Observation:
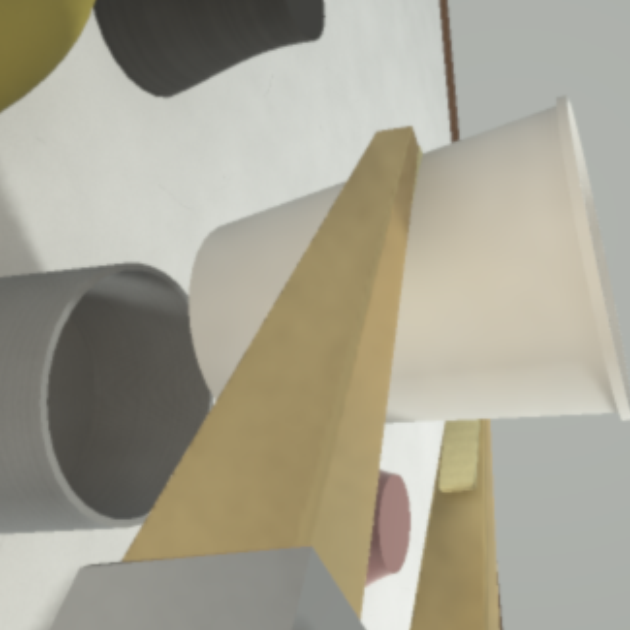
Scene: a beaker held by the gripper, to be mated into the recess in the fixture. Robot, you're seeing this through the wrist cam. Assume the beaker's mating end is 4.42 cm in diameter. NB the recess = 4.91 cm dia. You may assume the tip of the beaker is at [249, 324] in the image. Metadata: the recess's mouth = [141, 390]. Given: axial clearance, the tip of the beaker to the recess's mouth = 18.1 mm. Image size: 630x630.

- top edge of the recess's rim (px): [138, 270]
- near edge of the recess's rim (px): [47, 404]
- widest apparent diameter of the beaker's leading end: 207 px
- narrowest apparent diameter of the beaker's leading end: 104 px
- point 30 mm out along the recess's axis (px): [278, 379]
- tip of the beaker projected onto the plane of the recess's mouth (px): [173, 331]
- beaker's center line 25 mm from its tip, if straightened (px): [359, 314]
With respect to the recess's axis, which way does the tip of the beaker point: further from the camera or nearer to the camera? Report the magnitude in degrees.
1.0° nearer
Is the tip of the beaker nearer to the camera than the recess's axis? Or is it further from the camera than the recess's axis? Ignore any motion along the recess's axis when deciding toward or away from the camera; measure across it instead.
further
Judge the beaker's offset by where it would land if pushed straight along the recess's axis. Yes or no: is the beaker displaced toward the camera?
No
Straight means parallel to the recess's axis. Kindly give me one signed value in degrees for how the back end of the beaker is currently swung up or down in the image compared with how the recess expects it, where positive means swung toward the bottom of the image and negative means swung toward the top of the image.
-5.5°
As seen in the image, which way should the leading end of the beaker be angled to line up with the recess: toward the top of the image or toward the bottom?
top
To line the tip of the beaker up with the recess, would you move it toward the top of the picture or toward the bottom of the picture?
down
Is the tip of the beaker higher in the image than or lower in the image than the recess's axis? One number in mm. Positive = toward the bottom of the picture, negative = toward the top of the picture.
-11.6
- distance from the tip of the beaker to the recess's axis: 16.1 mm
